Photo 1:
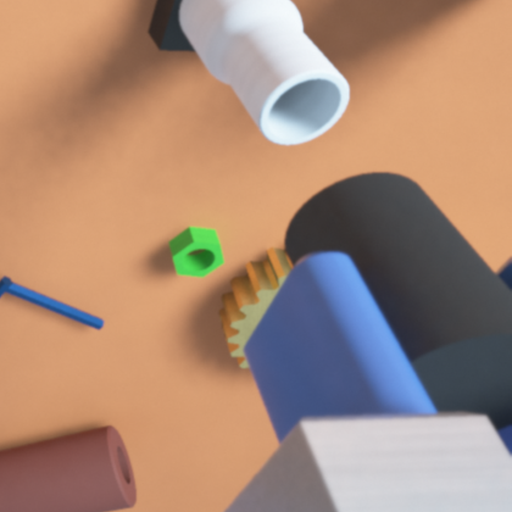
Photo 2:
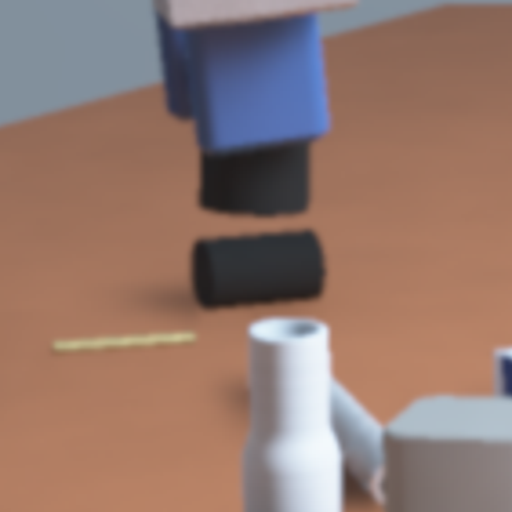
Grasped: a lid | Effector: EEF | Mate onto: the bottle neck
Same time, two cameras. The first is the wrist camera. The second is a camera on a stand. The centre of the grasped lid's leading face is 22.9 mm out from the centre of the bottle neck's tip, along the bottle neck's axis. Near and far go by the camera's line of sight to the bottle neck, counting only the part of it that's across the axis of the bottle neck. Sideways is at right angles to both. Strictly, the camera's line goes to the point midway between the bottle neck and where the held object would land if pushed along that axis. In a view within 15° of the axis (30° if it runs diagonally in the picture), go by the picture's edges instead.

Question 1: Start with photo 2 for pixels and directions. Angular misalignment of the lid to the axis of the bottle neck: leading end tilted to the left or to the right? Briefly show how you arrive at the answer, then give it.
Leading end at [254, 208]
10 mm back along its center line: [255, 152]
If it were straight, that would be at [252, 153]
The difference has a component of 2.8 px to the right
At about 5.74 px/mm, that's 2.8 / 5.74 = 0.5 mm
Its back end leans asin(0.5 / 10) = 3° that way, so its leading end points to the left
Answer: Left

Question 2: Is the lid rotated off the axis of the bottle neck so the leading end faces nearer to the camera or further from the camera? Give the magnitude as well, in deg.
5° nearer

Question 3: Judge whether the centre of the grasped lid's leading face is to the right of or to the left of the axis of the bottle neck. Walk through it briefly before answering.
Leading end at [254, 208], bottle neck at [287, 329]
Gap along the axis ≈ 22.9 mm
Pushed straight on, it lands at [256, 331]
Its miss has a component of 31.0 px to the left
Scale that way ≈ 5.62 px/mm
Offset = 31.0 / 5.62 = 5.5 mm
Answer: Left

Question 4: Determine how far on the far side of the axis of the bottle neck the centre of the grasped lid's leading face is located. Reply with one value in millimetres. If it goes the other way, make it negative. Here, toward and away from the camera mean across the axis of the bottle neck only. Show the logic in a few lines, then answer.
Photo 2: leading end at [254, 208], bottle neck at [287, 329]
Photo 1: leading end at [353, 226], bottle neck at [304, 109]
Let g be the gap along the axis, d the offset away from photo 2's camera, and s the offset to the right in photo 2
s ≈ -5.5 mm
In photo 2 it looks 21.6 mm out along the axis: 0.96 g + 0.28 d = 21.6
In photo 1 it looks 18.3 mm out along the axis: 0.67 g - 0.63 d - 0.39 s = 18.3
Solving: g = 22.9 mm, d = -1.3 mm
Answer: -1.3
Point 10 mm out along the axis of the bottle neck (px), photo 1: [330, 144]
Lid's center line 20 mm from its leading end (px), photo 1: [418, 321]
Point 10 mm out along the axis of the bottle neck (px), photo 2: [286, 276]
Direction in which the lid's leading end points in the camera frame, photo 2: [-0.06, 0.98, 0.20]
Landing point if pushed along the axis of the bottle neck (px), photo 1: [291, 138]

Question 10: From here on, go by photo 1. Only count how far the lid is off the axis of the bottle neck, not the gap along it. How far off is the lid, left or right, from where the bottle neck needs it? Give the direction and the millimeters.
4.0 mm left

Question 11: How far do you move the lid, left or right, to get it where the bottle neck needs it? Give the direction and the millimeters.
4.0 mm right
